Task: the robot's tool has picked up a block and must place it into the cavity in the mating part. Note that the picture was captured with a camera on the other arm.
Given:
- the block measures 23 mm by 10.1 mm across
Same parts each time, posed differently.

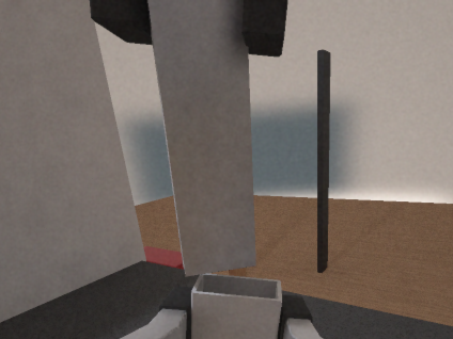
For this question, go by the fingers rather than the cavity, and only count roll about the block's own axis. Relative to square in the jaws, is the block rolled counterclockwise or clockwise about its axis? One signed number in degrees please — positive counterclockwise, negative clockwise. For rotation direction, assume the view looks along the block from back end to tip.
19.3
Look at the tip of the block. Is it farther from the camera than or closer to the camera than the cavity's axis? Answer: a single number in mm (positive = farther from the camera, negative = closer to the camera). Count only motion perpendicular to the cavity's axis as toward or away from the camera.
5.3
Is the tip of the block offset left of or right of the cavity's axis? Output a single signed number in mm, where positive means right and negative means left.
-6.9
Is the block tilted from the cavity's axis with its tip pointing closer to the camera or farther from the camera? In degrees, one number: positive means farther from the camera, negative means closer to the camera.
1.5
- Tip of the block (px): (219, 265)

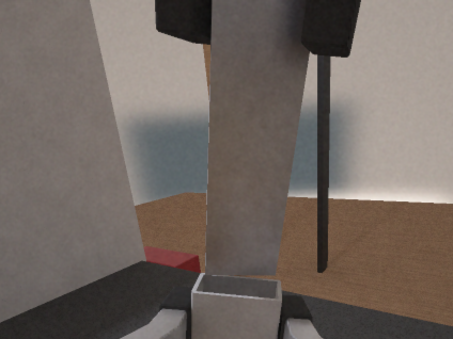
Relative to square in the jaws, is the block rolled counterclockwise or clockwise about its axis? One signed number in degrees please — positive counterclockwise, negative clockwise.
24.1
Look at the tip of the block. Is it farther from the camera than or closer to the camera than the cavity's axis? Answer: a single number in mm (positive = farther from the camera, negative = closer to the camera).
5.6
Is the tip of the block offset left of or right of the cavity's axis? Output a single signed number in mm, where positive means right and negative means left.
-0.2
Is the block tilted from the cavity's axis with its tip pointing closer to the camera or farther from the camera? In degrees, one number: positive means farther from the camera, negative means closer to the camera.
7.4
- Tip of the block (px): (239, 267)

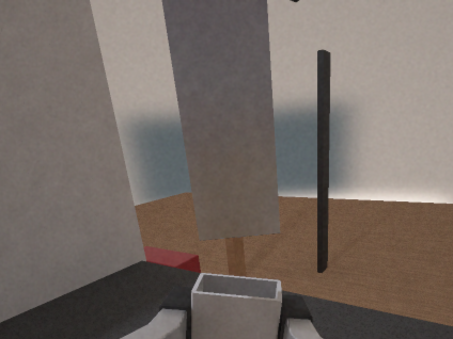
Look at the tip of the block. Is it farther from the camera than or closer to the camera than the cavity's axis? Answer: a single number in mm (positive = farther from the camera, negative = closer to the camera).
-2.4
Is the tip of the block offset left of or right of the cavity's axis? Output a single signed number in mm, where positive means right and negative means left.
-0.9
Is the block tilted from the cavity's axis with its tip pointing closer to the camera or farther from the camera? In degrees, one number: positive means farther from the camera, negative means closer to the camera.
-0.3
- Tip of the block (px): (239, 232)

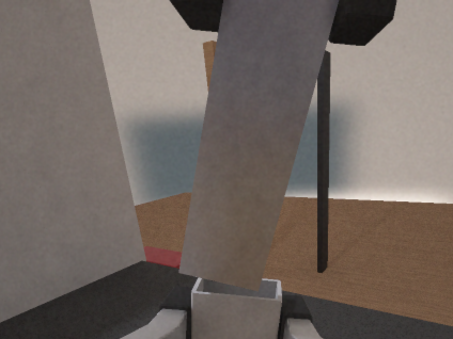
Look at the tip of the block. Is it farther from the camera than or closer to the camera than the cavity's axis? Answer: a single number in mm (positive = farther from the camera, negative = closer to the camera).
-7.2
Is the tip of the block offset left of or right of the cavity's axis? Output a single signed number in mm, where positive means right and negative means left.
-5.6
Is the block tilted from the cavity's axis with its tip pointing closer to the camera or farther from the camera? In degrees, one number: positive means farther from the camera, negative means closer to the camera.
1.1
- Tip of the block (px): (221, 275)

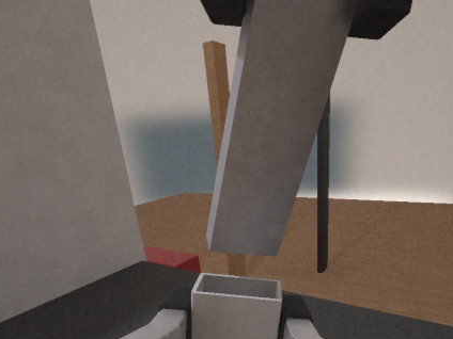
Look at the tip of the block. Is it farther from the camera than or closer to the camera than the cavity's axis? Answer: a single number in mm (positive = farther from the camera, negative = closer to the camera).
8.1
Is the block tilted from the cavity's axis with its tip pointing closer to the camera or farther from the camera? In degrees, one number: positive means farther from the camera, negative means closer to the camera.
11.1
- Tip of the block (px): (241, 246)

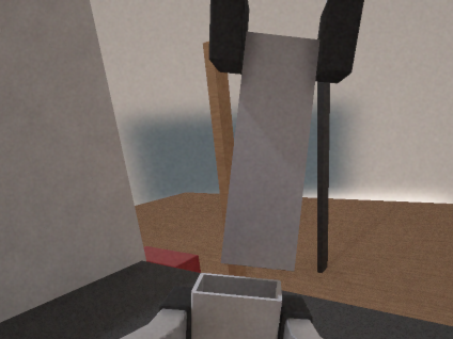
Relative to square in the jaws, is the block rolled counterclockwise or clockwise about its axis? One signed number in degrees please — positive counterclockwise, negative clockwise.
0.2
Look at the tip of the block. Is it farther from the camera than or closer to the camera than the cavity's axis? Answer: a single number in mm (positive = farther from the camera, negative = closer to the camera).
2.0
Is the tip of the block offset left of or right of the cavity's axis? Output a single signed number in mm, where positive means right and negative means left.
5.5
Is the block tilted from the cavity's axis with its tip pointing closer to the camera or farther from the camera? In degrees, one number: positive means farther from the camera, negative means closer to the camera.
-21.7
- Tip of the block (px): (257, 266)
